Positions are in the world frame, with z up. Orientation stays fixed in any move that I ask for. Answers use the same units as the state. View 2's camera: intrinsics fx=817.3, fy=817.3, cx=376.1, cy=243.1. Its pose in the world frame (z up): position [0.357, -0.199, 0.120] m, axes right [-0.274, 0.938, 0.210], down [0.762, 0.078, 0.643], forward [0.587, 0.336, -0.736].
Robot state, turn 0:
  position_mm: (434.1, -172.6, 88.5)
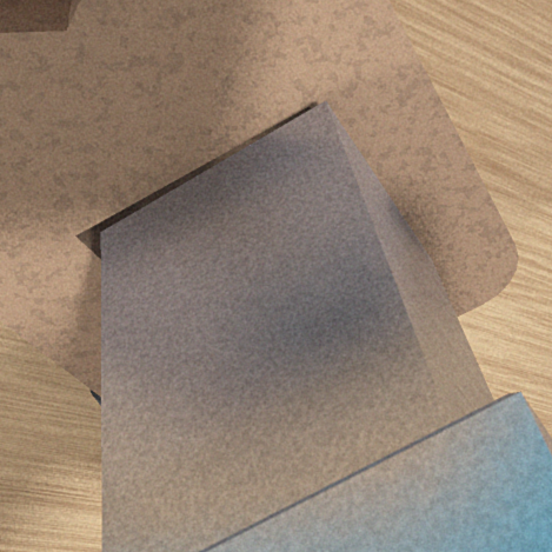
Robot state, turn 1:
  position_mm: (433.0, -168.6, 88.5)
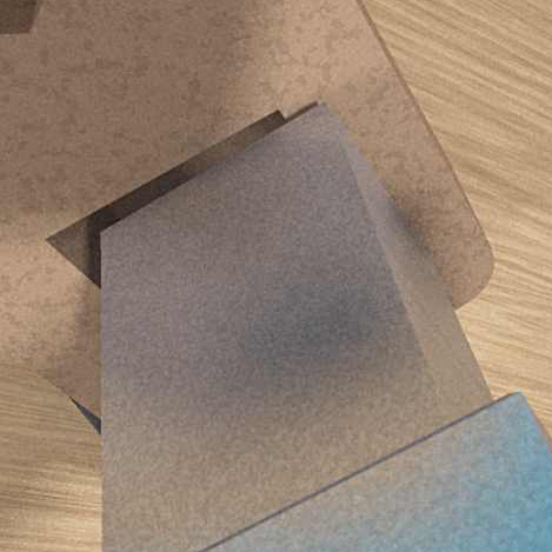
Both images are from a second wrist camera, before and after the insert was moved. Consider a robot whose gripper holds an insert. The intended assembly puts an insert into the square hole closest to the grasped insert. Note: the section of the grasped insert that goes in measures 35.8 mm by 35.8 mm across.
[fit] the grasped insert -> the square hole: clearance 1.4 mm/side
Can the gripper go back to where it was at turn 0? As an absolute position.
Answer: (434.1, -172.6, 88.5)
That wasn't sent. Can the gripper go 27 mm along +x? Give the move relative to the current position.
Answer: (27.0, 0.0, 0.0)
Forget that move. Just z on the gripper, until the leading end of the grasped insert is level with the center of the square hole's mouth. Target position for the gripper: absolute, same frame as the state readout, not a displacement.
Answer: (433.0, -168.6, 85.0)
